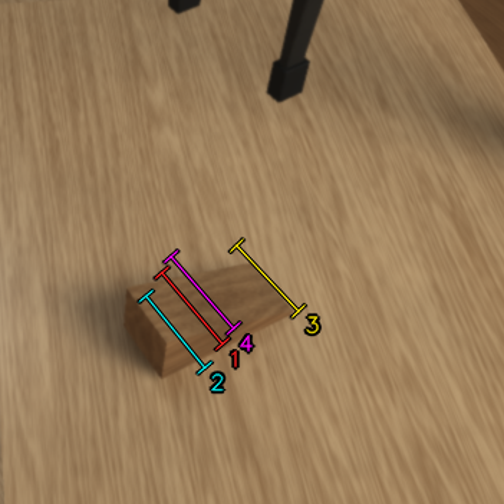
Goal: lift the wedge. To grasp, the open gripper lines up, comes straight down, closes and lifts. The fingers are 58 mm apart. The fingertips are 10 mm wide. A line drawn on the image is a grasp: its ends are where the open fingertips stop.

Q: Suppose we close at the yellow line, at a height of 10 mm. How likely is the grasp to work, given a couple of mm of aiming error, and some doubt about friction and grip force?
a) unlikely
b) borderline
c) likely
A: a
